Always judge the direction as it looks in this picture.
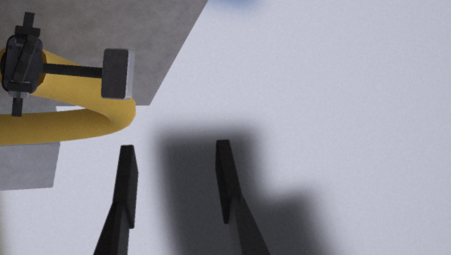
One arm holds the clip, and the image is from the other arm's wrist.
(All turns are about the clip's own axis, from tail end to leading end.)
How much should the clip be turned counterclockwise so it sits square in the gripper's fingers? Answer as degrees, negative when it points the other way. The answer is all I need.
13

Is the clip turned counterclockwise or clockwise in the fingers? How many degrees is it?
Clockwise, 13°
